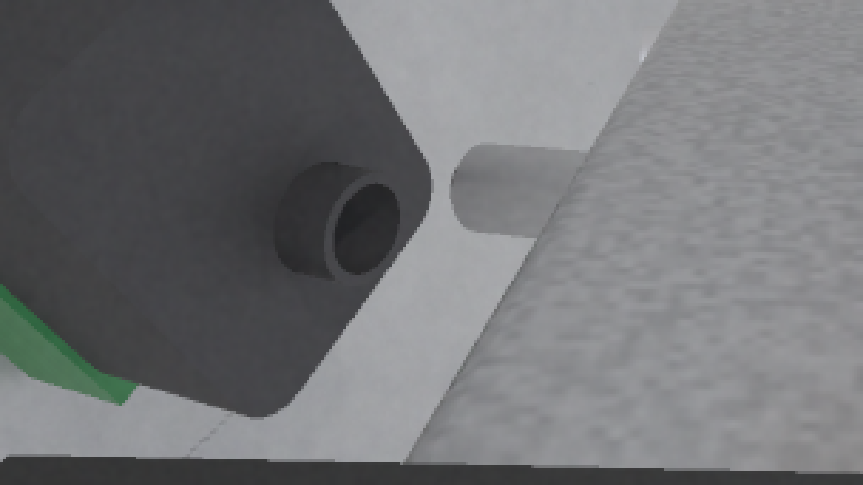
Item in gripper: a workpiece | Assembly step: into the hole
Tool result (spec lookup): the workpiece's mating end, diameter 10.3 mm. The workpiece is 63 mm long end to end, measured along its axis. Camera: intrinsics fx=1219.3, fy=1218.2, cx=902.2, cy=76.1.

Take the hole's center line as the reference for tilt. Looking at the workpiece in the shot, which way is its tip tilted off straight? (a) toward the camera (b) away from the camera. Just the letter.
b

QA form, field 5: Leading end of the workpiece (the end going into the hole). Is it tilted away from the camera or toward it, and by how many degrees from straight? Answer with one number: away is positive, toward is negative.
4°

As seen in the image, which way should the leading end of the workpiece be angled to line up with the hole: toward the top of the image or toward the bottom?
top

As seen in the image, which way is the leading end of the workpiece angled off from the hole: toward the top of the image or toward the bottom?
bottom

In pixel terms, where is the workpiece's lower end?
[472, 186]

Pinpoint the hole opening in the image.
[367, 228]

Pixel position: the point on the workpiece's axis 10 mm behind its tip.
[544, 193]

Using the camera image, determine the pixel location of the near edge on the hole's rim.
[336, 223]

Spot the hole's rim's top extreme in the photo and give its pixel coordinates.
[381, 184]

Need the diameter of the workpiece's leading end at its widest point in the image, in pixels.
64 px

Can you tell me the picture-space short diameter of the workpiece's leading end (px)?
42 px

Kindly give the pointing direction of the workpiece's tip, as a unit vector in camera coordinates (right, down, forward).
[-0.94, -0.05, 0.35]

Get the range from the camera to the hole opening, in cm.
15.8 cm

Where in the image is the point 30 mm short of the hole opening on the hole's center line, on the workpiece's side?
[588, 280]

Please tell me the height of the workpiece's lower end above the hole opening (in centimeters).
1.22 cm

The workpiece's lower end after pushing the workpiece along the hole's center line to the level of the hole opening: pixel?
[386, 168]

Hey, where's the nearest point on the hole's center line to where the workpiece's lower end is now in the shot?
[454, 249]

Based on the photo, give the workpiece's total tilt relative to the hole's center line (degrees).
6°
